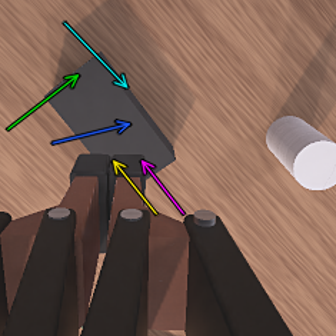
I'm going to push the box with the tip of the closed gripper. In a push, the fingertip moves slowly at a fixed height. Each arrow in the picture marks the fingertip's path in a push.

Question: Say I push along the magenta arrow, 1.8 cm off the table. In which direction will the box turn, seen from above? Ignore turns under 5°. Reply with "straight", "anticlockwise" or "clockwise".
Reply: straight
